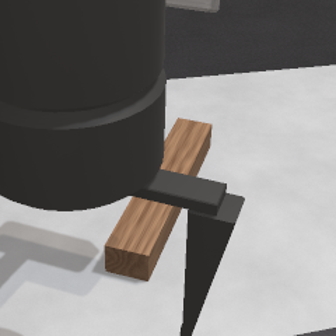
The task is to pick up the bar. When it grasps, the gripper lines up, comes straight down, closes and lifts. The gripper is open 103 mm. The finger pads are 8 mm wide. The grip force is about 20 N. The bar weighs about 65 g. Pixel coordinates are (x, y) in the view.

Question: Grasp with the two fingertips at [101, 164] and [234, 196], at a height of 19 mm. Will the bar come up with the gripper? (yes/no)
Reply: yes
